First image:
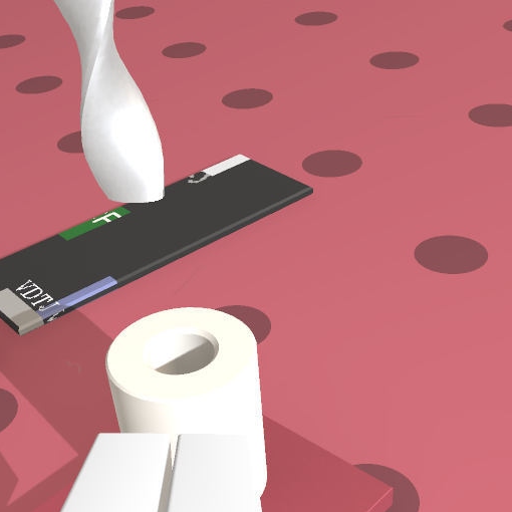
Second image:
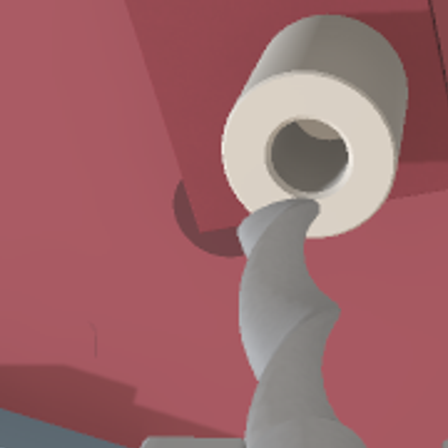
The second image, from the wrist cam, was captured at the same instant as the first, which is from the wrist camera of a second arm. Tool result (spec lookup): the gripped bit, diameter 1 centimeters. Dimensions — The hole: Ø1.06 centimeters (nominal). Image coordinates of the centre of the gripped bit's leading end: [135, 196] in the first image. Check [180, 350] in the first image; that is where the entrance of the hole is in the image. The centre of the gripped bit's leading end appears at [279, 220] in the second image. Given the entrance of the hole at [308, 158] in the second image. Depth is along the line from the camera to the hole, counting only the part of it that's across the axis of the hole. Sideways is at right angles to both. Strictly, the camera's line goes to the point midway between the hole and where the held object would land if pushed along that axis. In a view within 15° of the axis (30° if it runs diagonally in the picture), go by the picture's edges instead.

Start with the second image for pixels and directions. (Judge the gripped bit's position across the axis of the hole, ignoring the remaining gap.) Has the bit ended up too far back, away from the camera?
No
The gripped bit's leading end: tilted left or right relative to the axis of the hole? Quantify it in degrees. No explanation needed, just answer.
10.3 degrees left
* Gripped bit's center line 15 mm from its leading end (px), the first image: [105, 81]
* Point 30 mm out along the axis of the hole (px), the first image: [153, 173]
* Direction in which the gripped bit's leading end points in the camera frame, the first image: [0.19, 0.84, 0.51]
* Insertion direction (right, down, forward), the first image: [0.08, 0.76, 0.65]
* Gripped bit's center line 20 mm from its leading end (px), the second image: [288, 302]
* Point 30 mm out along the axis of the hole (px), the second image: [276, 253]
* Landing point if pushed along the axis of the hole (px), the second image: [309, 136]
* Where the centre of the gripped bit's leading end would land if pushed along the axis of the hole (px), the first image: [163, 357]
